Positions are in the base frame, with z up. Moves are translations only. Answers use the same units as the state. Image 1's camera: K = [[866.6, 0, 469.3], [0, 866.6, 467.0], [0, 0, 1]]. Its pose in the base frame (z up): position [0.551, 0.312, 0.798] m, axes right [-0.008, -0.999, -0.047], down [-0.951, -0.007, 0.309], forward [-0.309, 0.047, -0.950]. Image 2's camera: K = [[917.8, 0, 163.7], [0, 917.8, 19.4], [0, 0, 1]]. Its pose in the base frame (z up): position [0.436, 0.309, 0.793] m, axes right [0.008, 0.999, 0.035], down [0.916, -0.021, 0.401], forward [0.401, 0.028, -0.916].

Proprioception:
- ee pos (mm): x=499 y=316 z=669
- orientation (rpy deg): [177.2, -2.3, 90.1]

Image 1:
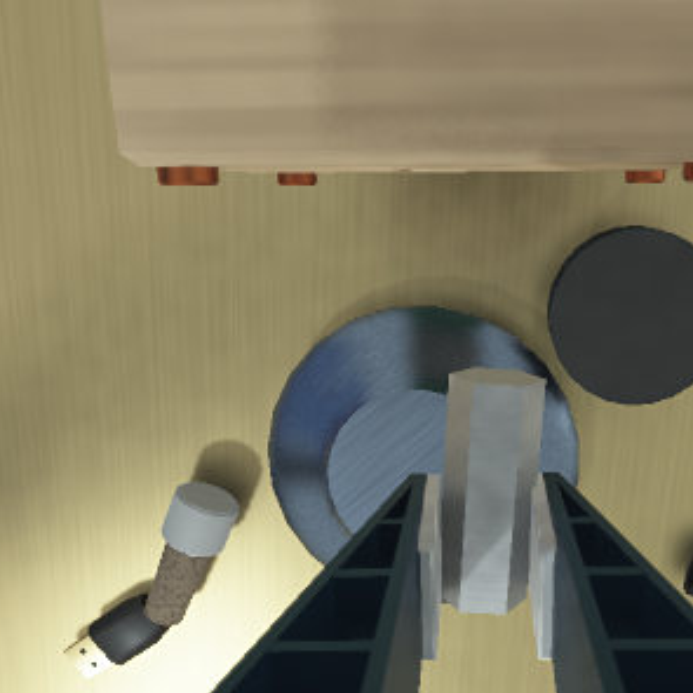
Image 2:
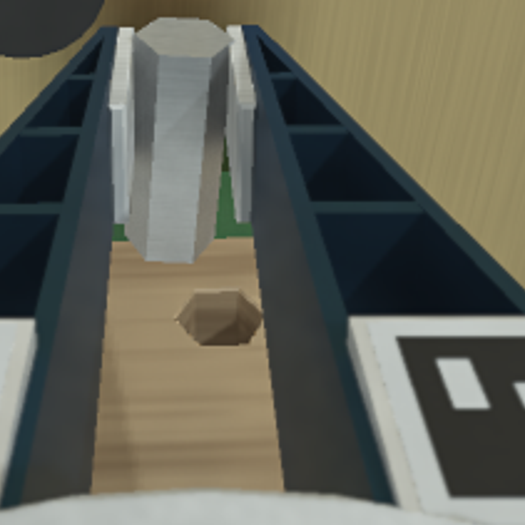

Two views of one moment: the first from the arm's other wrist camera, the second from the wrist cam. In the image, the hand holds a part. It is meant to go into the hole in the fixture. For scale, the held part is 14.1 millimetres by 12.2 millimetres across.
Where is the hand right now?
x=499 y=316 z=669
